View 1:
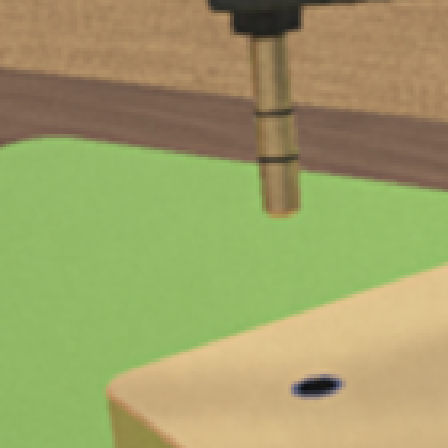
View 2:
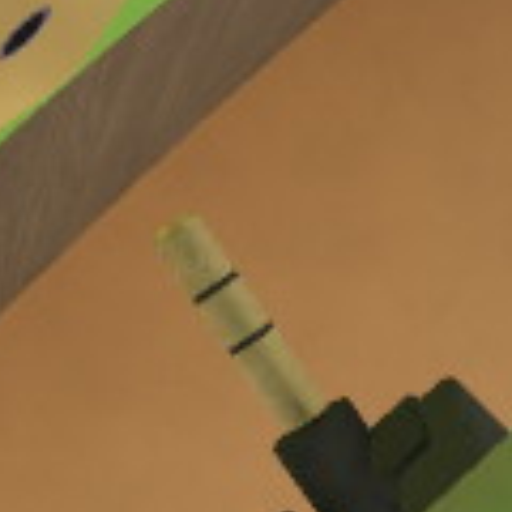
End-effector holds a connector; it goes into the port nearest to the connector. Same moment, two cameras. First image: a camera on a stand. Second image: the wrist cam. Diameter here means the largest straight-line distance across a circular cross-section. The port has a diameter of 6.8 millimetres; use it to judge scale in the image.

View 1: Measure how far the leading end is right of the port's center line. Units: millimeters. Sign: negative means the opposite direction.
-2
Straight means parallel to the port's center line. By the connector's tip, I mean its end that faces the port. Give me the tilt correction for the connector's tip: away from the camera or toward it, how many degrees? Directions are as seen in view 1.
Away from the camera, 10°
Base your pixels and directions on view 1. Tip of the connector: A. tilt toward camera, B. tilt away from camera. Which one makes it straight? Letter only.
B
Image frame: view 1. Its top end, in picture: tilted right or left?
right
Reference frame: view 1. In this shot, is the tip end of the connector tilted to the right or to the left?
It's tilted to the left.
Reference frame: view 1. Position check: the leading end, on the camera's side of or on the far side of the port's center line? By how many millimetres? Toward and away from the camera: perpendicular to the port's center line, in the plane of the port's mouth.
far side, 4 mm
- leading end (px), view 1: [282, 214]
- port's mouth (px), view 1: [317, 386]
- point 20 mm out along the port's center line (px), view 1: [301, 274]
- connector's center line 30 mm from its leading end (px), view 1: [267, 31]
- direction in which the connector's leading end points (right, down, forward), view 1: [0.08, 0.99, 0.12]
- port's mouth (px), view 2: [23, 33]
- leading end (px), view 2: [171, 222]
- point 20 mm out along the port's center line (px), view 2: [138, 148]
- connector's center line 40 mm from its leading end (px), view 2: [355, 488]
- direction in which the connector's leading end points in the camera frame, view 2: [-0.54, -0.81, -0.24]
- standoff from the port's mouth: 29 mm
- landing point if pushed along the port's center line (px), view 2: [8, 58]
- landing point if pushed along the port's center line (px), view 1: [305, 377]
